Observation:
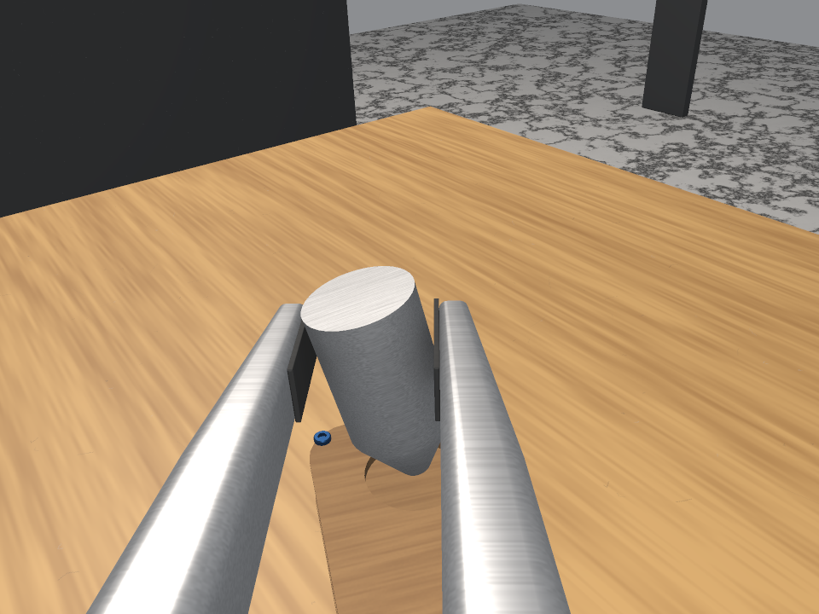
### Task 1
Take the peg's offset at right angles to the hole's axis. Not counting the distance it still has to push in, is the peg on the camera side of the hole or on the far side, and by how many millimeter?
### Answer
On the camera side, 0.9 mm.

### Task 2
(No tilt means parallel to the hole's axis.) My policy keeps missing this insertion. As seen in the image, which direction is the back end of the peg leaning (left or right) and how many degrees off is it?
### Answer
Left, 12 degrees
